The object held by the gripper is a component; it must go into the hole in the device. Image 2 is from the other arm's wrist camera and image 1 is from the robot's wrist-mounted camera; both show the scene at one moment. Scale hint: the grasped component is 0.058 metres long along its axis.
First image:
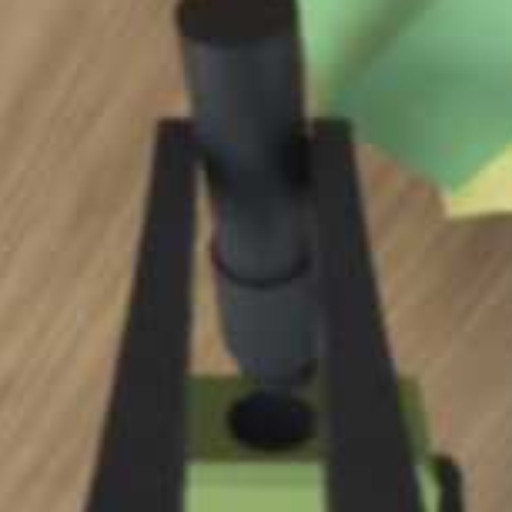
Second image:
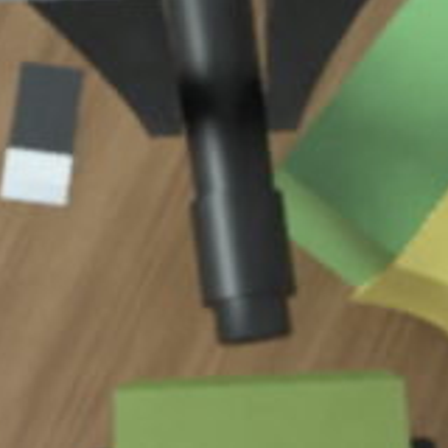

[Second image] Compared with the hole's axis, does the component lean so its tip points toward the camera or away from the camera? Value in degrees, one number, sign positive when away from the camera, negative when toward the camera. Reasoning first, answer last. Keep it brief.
Tip at (255, 340)
50 mm back along its center line: (211, 23)
If it were straight, that would be at (243, 52)
The difference has a component of 38.8 px toward the camera
At about 3.5 px/mm, that's 38.8 / 3.5 = 11.1 mm
Its back end leans asin(11.1 / 50) = 13° that way, so its tip points away from the camera
=> 13

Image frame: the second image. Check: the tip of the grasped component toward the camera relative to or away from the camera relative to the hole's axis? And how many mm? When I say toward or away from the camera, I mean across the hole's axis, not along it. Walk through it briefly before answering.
The second image: tip at (255, 340), hole at (250, 390)
The first image: tip at (280, 359), hole at (271, 419)
Let g be the gap along the axis, d the offset away from the second image's camera, and s the offset to the right in the second image
s ≈ 1.1 mm
In the second image it looks 7.5 mm out along the axis: 0.96 g - 0.27 d = 7.5
In the first image it looks 7.5 mm out along the axis: 0.77 g + 0.64 d + 0.02 s = 7.5
Solving: g = 8.3 mm, d = 1.7 mm
=> away, 1.7 mm

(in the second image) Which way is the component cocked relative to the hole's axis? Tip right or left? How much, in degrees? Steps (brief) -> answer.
Tip at (255, 340)
50 mm back along its center line: (211, 23)
If it were straight, that would be at (243, 52)
The difference has a component of 30.4 px left
At about 6.23 px/mm, that's 30.4 / 6.23 = 4.9 mm
Its back end leans asin(4.9 / 50) = 6° that way, so its tip points right
=> right, 6°

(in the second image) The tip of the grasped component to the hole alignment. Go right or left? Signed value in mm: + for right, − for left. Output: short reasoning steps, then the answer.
Tip at (255, 340), hole at (250, 390)
Gap along the axis ≈ 8.2 mm
Pushed straight in, it lands at (257, 393)
Its miss has a component of 7.5 px right
Scale that way ≈ 6.86 px/mm
Offset = 7.5 / 6.86 = 1.1 mm
=> -1.1
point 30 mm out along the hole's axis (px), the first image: (273, 224)
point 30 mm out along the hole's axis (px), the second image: (243, 203)
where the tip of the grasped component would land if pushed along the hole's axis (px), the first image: (279, 410)
